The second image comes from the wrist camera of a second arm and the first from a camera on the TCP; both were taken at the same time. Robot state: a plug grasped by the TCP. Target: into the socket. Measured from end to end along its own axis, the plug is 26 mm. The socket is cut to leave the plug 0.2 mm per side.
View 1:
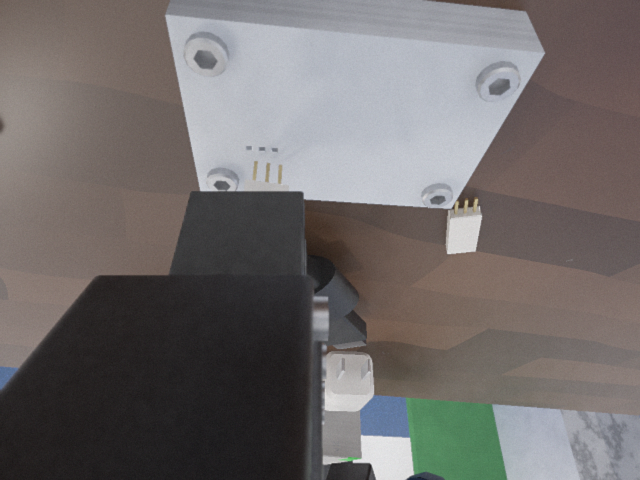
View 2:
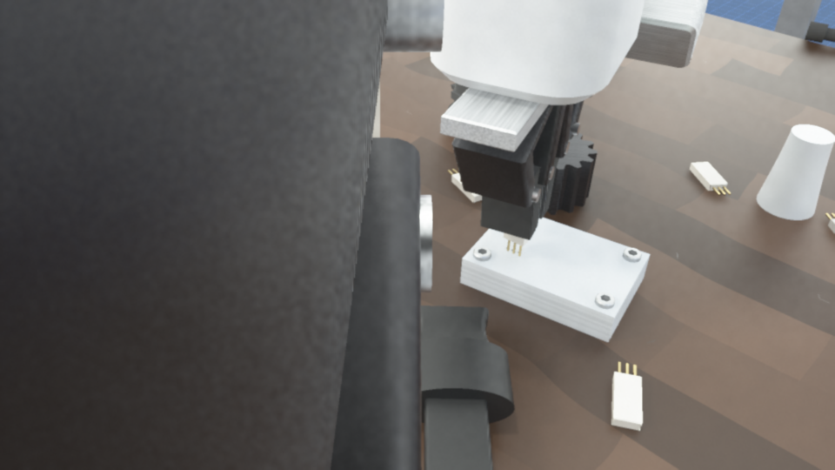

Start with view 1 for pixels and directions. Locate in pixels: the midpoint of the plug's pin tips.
(268, 164)
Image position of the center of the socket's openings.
(261, 149)
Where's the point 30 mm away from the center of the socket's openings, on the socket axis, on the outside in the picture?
(248, 282)
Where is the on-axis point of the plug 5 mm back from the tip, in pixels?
(266, 182)
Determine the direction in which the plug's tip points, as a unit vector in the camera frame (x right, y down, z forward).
[0.00, -0.84, 0.54]
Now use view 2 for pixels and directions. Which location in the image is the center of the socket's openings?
(513, 250)
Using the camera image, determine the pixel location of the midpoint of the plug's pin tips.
(513, 253)
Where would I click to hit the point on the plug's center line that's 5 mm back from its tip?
(515, 242)
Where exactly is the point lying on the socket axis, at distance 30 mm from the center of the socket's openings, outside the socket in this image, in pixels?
(522, 184)
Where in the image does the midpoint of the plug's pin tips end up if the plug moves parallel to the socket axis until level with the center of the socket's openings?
(513, 255)
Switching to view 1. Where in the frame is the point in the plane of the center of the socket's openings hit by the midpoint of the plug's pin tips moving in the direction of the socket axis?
(268, 160)
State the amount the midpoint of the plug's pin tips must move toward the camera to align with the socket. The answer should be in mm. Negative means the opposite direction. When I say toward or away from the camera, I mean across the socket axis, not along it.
3
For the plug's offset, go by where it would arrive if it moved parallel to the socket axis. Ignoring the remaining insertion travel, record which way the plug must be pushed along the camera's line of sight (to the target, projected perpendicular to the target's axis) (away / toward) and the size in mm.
Toward, 3 mm
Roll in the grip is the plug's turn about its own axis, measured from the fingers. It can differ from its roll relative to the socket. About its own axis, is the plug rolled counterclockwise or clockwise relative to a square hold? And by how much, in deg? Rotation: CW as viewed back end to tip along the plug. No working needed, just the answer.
Clockwise, 12°
